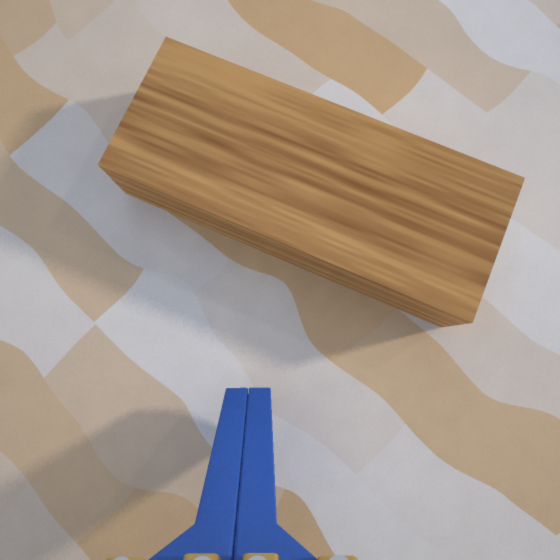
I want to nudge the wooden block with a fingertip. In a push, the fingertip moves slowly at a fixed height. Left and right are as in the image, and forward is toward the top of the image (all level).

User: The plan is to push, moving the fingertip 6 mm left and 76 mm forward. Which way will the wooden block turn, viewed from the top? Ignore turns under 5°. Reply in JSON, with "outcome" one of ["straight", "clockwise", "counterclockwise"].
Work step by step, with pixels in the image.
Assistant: The push goes from (249, 409) to (232, 172).
In the image, it goes mostly up.
The center of mass is at (307, 186).
The push's line passes left of the center of mass.
Pushing up, left of the center of mass, turns it clockwise.
Answer: {"outcome": "clockwise"}
